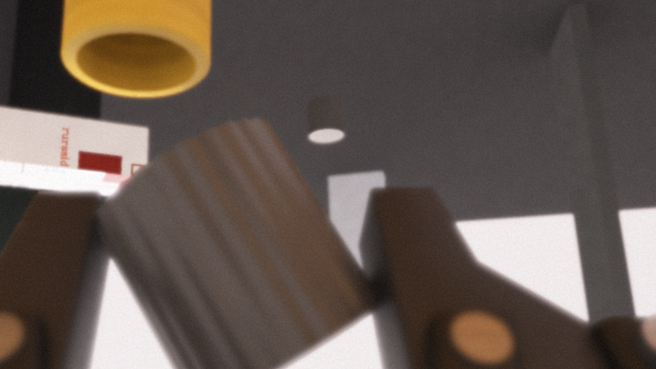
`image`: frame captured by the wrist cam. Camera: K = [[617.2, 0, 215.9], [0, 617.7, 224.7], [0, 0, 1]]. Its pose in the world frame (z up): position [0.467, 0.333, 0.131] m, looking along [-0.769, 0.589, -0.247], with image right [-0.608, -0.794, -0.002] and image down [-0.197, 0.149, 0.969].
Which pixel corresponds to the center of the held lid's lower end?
x=183, y=179
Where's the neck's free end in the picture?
x=136, y=65
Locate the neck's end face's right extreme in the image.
x=209, y=68
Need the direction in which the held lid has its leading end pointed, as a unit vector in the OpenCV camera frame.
[-0.50, -0.84, 0.20]
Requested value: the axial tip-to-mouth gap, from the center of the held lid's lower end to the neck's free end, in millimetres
14.6 mm
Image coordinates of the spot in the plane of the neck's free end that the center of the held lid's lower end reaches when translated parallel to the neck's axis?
x=185, y=63
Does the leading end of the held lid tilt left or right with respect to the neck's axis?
Left
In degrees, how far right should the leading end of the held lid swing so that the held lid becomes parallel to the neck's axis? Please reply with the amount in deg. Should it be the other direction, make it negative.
30
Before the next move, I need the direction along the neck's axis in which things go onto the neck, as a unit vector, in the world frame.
[0.00, 0.00, -1.00]
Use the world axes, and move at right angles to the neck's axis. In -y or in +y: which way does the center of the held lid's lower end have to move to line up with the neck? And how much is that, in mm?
+y, 4.9 mm
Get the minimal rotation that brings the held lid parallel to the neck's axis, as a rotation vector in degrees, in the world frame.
[-23, 19, 0]
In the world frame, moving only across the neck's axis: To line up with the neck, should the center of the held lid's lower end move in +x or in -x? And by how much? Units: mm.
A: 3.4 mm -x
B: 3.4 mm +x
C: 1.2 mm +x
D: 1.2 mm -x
B
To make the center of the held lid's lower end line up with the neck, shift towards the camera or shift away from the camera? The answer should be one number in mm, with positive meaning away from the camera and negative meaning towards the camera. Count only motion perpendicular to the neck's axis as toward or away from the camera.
0.9
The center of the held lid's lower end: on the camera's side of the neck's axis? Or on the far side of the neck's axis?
Camera's side
